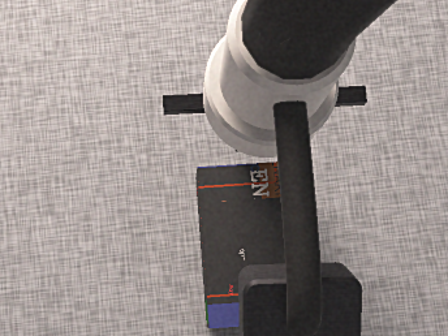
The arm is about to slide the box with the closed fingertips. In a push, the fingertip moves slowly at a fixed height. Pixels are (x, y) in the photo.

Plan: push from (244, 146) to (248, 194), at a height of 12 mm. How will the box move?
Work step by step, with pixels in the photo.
In the photo, it goes mostly down.
The center of mass is at (253, 245).
The push's line passes through the center of mass.
Pushing down, through the center of mass, slides it with almost no turn.
Answer: It slides along with almost no turn.
